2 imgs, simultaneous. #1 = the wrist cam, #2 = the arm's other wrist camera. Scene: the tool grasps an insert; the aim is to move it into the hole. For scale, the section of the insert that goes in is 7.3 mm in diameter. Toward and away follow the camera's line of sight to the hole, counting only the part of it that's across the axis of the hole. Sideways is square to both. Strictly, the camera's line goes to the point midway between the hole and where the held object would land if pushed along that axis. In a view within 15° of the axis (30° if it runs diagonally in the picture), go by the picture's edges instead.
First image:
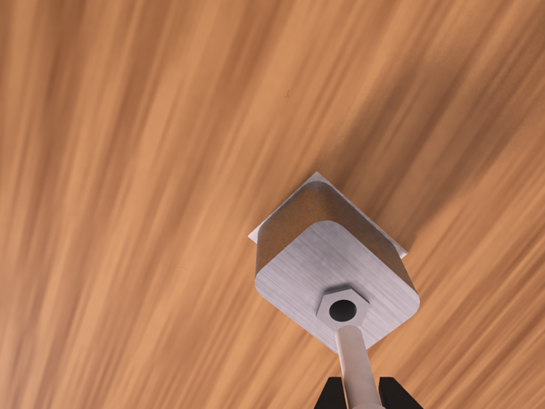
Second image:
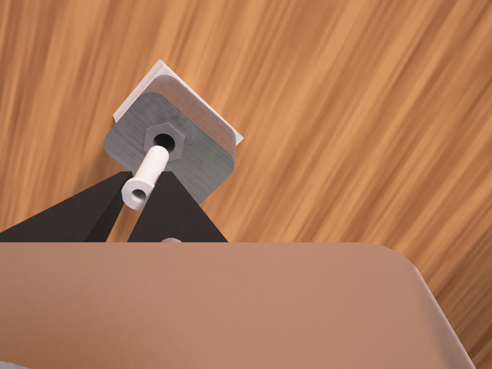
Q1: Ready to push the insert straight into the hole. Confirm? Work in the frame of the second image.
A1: Yes. It's lined up and straight, so guide it straight in.
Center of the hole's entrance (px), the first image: (342, 310)
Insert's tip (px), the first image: (348, 335)
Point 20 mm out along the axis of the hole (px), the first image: (354, 361)
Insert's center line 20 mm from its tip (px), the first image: (362, 394)
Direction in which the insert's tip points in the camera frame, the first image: [0.00, -0.43, 0.90]
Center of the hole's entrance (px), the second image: (164, 143)
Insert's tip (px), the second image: (158, 155)
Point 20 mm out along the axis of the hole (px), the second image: (152, 166)
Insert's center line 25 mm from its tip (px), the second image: (141, 189)
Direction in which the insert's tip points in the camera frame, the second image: [0.00, -0.46, 0.89]
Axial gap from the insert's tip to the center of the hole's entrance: 10.6 mm
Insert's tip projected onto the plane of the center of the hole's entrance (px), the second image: (163, 144)
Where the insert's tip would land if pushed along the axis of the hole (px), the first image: (343, 310)
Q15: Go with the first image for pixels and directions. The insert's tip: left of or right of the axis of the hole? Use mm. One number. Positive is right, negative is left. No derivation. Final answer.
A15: +0.1
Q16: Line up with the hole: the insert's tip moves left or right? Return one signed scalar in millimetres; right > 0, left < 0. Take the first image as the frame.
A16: -0.1
